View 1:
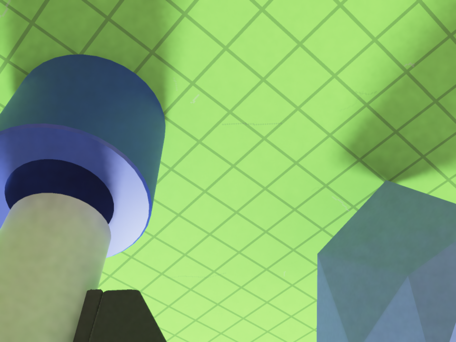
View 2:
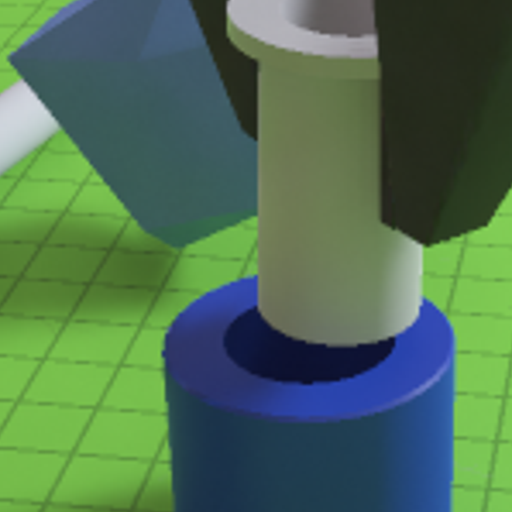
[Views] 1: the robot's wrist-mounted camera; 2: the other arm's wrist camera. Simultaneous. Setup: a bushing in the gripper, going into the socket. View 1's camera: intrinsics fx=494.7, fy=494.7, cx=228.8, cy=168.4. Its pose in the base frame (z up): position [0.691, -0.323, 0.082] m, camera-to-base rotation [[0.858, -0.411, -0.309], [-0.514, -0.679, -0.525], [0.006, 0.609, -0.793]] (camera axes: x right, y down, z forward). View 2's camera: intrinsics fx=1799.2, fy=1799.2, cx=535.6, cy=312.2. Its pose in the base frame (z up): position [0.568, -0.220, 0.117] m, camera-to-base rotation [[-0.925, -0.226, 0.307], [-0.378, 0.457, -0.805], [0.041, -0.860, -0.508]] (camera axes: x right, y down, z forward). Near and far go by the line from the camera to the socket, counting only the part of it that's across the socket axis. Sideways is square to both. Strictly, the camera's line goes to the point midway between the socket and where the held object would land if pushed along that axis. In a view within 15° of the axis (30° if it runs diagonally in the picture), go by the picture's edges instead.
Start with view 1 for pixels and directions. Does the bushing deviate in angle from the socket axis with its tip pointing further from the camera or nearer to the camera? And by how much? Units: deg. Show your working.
If it were straight, the bushing would be seen about 47° from end-on
It's seen about 50° from end-on
Its rear end leans 50 - 47 = 3° further from the camera, so its tip points nearer to the camera
Answer: 3° nearer

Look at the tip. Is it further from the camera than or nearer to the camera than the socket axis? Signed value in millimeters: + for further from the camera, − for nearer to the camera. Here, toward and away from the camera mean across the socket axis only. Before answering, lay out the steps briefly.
View 1: tip at (60, 230), socket at (60, 202)
View 2: tip at (339, 302), socket at (310, 337)
Let g be the gap along the axis, d the offset away from view 1's camera, and s the offset to the right in view 1
s ≈ 1.6 mm
In view 1 it looks 4.2 mm out along the axis: 0.7 g + 0.71 d - 0.01 s = 4.2
In view 2 it looks 2.9 mm across the axis (right is positive): 1.0 d - 0.06 s = 2.9
Solving: g = 3.0 mm, d = 3.0 mm
Answer: 3.0

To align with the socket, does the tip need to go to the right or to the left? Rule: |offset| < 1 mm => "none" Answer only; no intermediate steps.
left

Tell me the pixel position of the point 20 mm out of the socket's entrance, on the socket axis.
(17, 307)

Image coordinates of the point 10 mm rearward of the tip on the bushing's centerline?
(40, 282)

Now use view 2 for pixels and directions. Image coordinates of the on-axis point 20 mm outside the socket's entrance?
(305, 154)

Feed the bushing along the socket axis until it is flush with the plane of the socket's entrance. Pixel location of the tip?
(339, 327)

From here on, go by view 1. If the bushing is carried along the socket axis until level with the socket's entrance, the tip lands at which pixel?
(64, 217)
